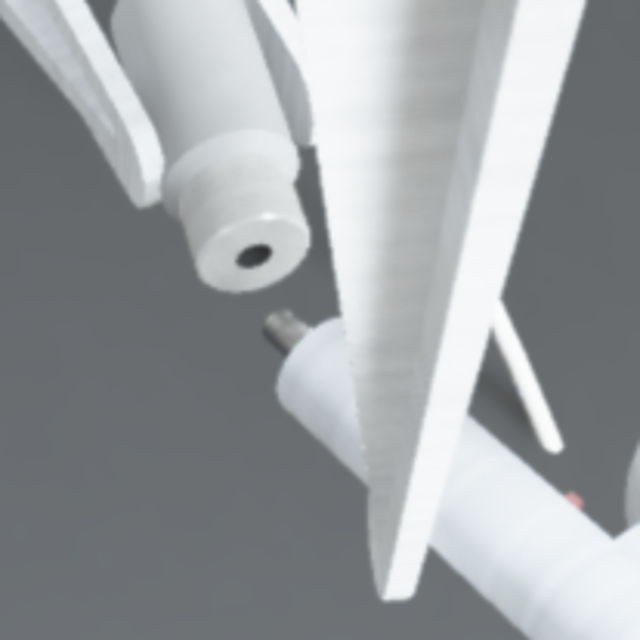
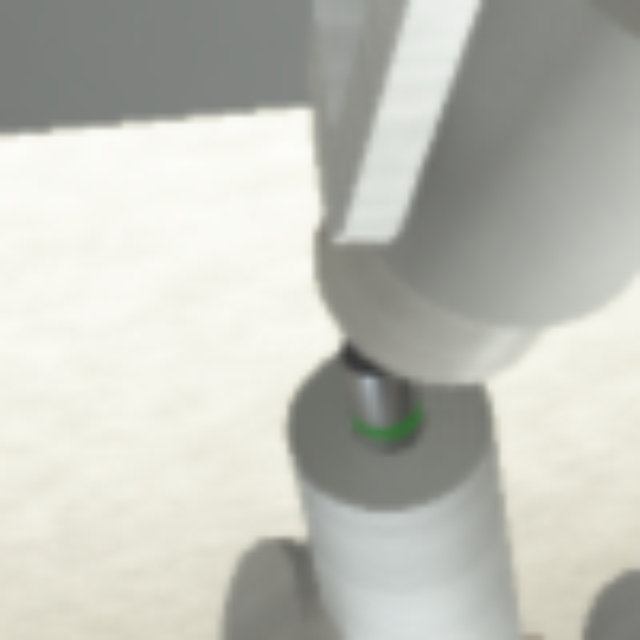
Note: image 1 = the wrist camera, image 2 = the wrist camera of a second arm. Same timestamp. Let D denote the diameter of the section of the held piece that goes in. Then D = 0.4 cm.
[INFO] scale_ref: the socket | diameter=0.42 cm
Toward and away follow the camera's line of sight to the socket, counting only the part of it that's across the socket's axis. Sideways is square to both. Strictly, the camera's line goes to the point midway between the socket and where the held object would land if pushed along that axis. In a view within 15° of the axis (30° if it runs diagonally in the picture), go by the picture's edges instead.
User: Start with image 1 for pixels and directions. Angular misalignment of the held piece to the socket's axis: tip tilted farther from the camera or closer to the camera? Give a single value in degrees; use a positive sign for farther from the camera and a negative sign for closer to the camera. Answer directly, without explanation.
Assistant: 6.2

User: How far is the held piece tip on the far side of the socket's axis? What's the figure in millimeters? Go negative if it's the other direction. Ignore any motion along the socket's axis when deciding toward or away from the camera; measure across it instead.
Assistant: 0.0

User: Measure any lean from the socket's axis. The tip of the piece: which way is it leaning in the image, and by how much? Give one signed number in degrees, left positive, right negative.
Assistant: 23.6°

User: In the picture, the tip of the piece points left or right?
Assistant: left

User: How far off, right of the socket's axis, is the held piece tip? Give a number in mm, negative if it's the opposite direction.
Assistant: 0.0

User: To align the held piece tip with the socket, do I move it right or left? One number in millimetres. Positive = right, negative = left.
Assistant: 0.0

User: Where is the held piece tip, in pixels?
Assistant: (276, 324)

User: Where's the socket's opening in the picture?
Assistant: (254, 256)

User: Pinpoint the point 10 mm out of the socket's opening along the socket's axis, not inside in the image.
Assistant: (277, 329)

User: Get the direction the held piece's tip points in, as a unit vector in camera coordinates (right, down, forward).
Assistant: [-0.54, -0.66, 0.53]

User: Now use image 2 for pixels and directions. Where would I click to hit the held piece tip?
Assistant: (375, 347)

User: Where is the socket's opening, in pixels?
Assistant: (430, 274)

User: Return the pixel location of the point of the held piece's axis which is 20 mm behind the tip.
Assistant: (407, 530)

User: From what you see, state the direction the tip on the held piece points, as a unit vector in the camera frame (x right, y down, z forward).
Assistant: [-0.26, -0.55, -0.79]

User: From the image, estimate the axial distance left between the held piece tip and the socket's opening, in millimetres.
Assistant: 9.3

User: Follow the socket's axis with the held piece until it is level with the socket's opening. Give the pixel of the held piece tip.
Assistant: (430, 275)

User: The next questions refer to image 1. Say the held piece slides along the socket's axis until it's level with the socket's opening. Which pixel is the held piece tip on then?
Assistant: (254, 255)
